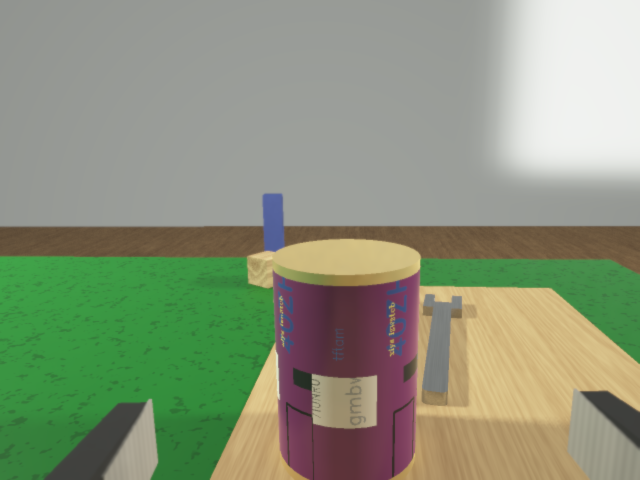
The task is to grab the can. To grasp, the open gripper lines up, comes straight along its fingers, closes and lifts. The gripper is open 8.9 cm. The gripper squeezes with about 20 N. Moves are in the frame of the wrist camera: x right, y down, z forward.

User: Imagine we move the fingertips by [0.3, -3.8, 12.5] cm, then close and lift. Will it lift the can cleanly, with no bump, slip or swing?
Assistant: No

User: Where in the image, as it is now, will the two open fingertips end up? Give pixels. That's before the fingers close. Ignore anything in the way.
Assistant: [252, 244] and [440, 240]
